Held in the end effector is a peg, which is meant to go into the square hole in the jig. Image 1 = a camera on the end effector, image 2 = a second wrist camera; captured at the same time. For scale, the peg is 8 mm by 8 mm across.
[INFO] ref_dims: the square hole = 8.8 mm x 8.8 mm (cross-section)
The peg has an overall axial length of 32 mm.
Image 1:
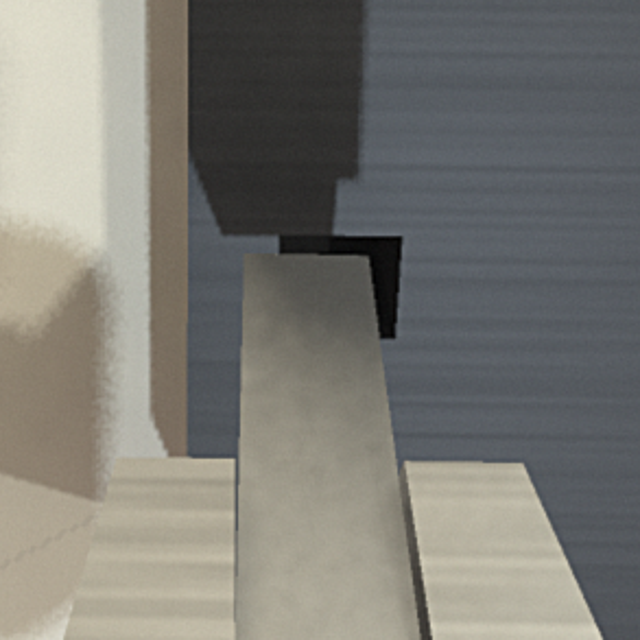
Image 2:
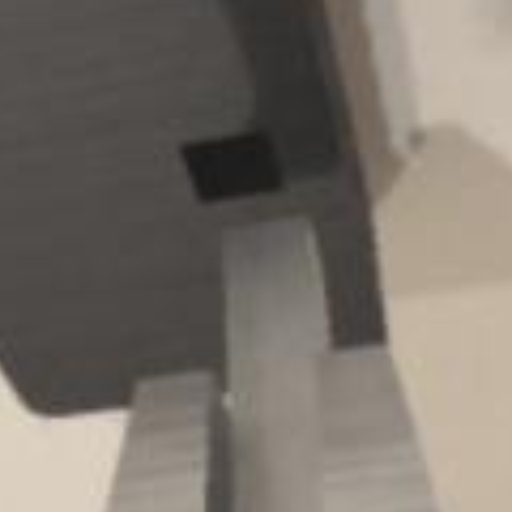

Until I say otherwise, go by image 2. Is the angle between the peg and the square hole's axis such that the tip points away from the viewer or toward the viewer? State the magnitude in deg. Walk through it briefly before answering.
If it were straight, the peg would be seen about 50° from end-on
It's seen about 50° from end-on
Its rear end leans 50 - 50 = 0°
=> 0°
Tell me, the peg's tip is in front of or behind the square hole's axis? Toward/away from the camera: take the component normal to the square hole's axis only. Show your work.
Image 2: tip at (273, 249), square hole at (232, 168)
Image 1: tip at (303, 307), square hole at (338, 288)
Let g be the gap along the axis, d the offset away from image 2's camera, and s the offset to the right in image 2
s ≈ 3.7 mm
In image 2 it looks 7.8 mm out along the axis: 0.72 g + 0.69 d - 0.02 s = 7.8
In image 1 it looks 0.9 mm out along the axis: 0.56 g - 0.77 d - 0.29 s = 0.9
Solving: g = 7.9 mm, d = 3.2 mm
=> behind
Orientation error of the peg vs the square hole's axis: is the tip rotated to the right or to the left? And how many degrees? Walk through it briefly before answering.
Tip at (273, 249)
20 mm back along its center line: (287, 436)
If it were straight, that would be at (282, 436)
The difference has a component of 5.6 px to the right
At about 12.06 px/mm, that's 5.6 / 12.06 = 0.5 mm
Its rear end leans asin(0.5 / 20) = 1° that way, so its tip points to the left
=> 1° left
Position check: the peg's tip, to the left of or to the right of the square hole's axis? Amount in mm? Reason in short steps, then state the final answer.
Tip at (273, 249), square hole at (232, 168)
Gap along the axis ≈ 7.8 mm
Pushed straight in, it lands at (270, 188)
Its miss has a component of 37.2 px to the right
Scale that way ≈ 10.05 px/mm
Offset = 37.2 / 10.05 = 3.7 mm
=> 3.7 mm right
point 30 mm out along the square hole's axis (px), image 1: (384, 629)
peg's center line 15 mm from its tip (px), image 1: (312, 467)
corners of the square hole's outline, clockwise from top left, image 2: (177, 145), (267, 129), (285, 190), (200, 204)
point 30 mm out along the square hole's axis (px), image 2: (236, 441)
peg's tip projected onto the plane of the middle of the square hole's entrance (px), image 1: (298, 242)
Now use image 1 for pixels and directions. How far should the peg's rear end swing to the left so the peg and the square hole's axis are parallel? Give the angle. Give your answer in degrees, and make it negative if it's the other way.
-1
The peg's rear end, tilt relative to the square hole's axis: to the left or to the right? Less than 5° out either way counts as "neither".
neither
